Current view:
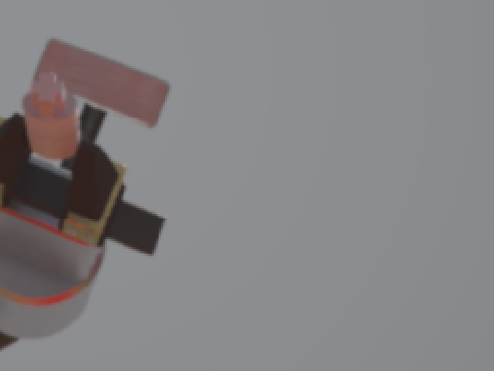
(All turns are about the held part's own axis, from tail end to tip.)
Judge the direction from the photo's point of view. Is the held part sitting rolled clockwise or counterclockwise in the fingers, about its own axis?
Counterclockwise

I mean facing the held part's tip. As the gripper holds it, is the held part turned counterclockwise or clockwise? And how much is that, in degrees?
Counterclockwise, 19°
